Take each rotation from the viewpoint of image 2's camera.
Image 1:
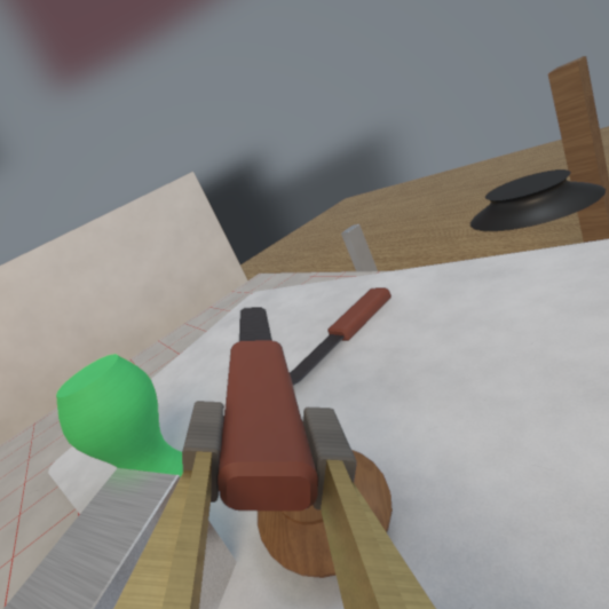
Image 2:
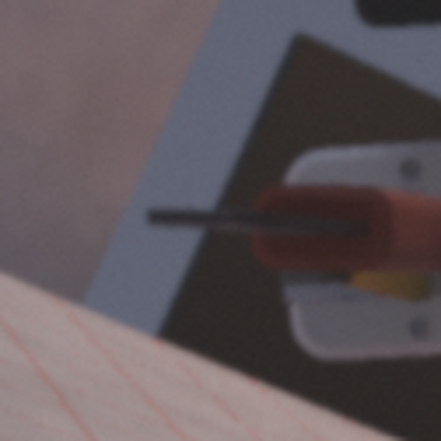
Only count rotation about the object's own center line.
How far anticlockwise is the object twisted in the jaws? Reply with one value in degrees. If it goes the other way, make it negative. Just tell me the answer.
-5
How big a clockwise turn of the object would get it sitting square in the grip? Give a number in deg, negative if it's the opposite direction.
-5
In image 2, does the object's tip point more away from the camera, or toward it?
Toward
